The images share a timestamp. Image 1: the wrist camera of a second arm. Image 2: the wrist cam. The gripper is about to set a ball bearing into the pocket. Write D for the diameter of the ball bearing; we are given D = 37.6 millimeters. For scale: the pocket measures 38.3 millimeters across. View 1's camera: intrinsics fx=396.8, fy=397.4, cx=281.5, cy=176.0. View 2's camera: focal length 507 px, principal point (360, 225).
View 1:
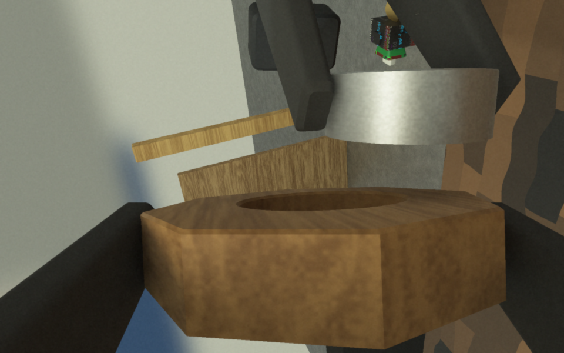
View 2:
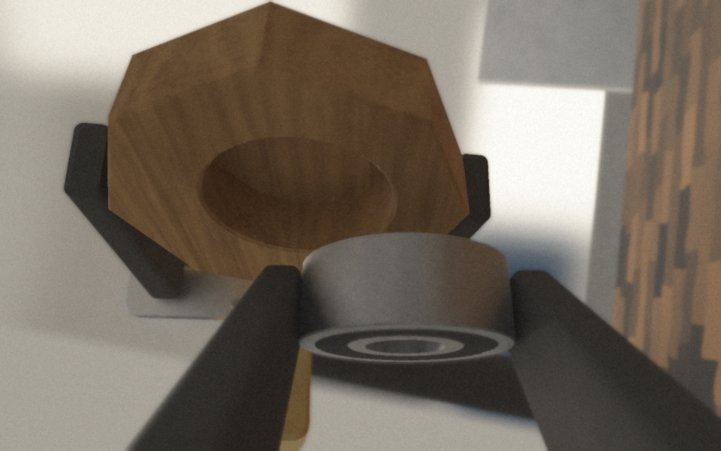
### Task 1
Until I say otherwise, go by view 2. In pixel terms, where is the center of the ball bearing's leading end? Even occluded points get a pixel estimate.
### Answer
(403, 270)
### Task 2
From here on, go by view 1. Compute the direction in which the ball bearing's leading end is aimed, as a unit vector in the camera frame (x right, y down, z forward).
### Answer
[0.02, 0.98, 0.21]
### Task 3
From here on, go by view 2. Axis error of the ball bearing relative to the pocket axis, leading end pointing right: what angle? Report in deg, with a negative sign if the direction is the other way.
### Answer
-1
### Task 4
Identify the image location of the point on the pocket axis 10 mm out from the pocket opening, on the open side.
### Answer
(294, 247)
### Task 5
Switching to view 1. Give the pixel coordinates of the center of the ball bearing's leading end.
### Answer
(403, 133)
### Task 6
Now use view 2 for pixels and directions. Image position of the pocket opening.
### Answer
(298, 204)
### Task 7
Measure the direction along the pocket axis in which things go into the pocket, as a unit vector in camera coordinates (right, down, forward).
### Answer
[0.02, -0.84, 0.54]
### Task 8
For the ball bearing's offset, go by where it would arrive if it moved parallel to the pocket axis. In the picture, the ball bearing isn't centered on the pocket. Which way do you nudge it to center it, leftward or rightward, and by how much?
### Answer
Leftward, 21 mm
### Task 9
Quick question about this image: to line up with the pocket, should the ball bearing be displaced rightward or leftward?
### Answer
It should be displaced leftward.
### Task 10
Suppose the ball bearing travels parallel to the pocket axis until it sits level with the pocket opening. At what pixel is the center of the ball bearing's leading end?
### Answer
(401, 207)
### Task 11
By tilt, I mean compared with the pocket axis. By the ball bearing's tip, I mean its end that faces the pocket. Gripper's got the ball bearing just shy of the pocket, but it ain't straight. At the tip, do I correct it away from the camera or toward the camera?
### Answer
Away
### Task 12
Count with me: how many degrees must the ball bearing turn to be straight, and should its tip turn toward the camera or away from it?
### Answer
10 degrees, away from the camera.
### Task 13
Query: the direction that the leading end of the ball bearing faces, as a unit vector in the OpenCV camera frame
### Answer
[0.01, -0.92, 0.39]
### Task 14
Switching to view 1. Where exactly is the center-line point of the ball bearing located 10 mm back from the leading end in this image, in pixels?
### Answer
(406, 90)
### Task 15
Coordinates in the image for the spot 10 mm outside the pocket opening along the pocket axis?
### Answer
(319, 155)
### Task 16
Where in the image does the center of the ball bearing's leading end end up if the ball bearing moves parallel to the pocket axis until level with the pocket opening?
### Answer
(405, 193)
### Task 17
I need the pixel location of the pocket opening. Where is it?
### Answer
(321, 198)
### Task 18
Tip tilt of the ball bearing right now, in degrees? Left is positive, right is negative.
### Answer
+4°
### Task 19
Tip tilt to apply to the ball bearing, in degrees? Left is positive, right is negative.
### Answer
-4°
